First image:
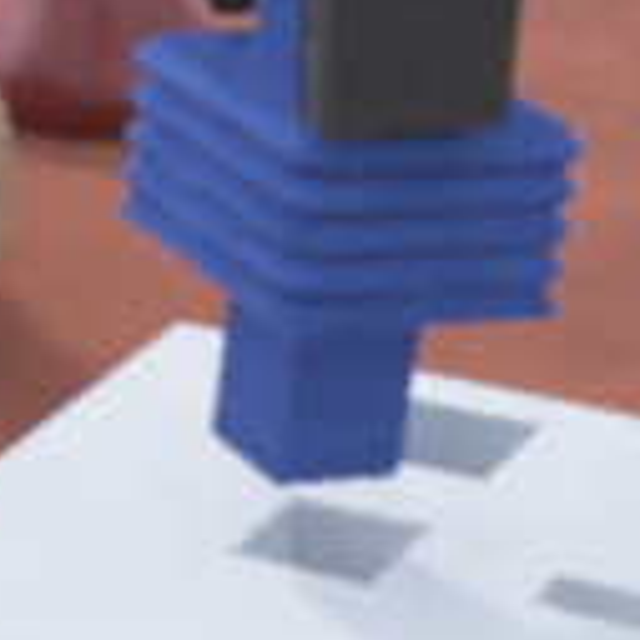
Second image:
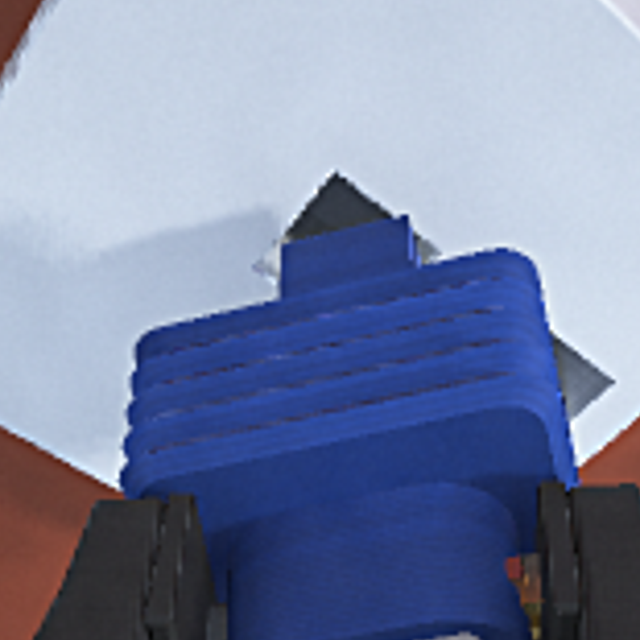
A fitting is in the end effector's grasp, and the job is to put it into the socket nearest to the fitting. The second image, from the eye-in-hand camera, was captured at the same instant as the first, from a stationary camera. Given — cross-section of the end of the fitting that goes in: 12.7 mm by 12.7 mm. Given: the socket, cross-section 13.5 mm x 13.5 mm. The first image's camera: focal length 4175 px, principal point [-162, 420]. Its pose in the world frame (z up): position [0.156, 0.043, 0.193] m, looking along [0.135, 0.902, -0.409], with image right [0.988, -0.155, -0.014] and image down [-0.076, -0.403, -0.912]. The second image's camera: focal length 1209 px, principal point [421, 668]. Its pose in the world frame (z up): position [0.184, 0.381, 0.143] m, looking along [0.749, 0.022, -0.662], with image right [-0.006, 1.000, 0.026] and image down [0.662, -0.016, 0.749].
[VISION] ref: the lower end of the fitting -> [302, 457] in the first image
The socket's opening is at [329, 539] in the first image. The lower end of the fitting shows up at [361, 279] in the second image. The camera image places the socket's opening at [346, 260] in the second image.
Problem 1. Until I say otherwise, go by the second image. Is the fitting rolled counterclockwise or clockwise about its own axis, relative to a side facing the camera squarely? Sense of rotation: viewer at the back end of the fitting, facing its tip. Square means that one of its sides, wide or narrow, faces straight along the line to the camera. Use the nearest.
counterclockwise
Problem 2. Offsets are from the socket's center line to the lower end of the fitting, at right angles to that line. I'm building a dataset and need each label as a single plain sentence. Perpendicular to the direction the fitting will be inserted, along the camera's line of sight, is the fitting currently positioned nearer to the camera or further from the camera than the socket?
It is positioned nearer to the camera.
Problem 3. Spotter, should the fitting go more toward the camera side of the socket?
No
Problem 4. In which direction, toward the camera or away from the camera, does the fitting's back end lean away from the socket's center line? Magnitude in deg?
6 deg away
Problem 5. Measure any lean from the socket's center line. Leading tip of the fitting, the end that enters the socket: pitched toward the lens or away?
Toward the lens
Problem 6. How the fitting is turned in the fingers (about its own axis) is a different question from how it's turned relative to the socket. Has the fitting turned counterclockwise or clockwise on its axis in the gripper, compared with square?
counterclockwise
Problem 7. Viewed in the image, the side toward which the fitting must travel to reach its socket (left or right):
Left
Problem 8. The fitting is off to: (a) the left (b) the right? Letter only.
b
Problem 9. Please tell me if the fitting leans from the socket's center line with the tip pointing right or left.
left
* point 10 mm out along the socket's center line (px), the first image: [333, 440]
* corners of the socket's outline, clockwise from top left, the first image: [230, 551], [294, 496], [427, 527], [366, 583]
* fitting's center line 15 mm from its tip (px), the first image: [325, 304]
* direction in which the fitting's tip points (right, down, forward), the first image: [-0.09, 0.93, 0.36]
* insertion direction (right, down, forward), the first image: [0.01, 0.91, 0.41]
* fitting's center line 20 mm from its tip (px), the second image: [367, 419]
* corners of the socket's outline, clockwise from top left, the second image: [334, 173], [436, 252], [357, 338], [257, 268]
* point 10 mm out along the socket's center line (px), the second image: [345, 312]
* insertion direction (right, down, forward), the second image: [-0.03, -0.75, 0.66]
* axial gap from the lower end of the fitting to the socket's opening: 7.7 mm
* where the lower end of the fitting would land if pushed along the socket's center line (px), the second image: [361, 239]
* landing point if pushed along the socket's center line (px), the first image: [300, 533]
